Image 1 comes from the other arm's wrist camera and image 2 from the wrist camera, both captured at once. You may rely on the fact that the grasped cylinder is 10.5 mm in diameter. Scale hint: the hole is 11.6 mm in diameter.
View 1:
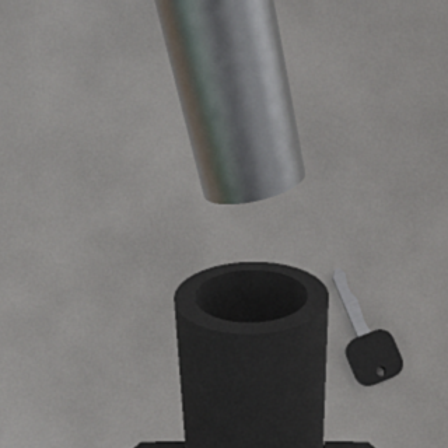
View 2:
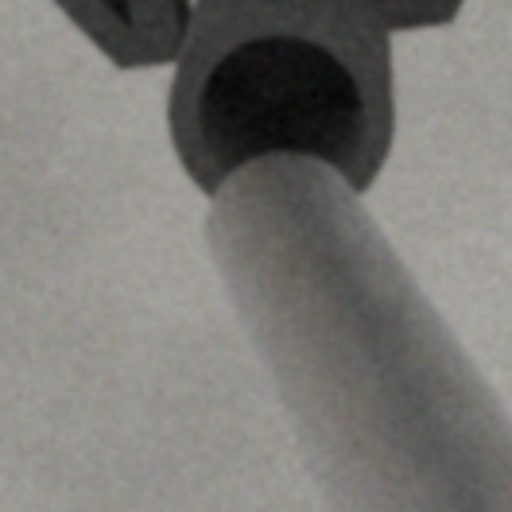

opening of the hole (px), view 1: (251, 294)
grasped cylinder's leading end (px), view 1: (254, 183)
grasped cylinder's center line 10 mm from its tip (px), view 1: (232, 82)
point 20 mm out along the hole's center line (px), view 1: (247, 94)
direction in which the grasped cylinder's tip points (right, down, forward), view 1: [0.21, 0.83, 0.52]
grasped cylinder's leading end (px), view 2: (284, 228)
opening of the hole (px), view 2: (281, 116)
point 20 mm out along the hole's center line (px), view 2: (272, 201)
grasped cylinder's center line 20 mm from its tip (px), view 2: (340, 326)
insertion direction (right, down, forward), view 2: [-0.11, -0.38, 0.92]
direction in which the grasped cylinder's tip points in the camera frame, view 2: [-0.30, -0.37, 0.88]
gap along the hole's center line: 10.0 mm
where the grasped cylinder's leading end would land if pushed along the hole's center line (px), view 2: (288, 185)
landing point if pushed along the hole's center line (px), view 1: (255, 273)
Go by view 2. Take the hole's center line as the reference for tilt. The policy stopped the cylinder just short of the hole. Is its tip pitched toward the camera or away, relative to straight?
Its tip is pitched away from the camera.
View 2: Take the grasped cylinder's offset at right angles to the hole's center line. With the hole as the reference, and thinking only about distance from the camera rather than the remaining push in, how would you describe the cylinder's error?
Further from the camera than the target
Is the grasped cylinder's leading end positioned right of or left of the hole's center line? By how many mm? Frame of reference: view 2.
0.9 mm right
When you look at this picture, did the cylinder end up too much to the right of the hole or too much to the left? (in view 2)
right
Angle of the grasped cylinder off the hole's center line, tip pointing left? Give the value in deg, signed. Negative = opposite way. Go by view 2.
11
